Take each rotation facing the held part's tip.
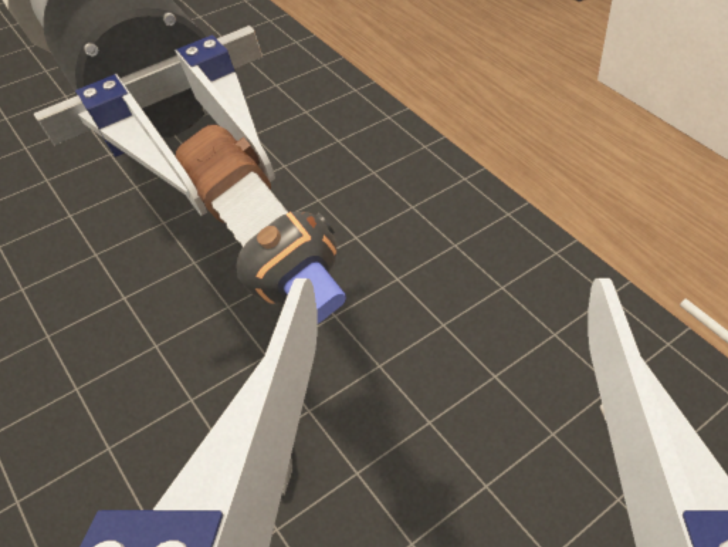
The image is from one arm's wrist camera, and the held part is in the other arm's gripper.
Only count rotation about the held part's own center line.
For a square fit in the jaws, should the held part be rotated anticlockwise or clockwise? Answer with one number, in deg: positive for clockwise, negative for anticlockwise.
14

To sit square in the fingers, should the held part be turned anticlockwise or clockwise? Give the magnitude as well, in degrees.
14° clockwise
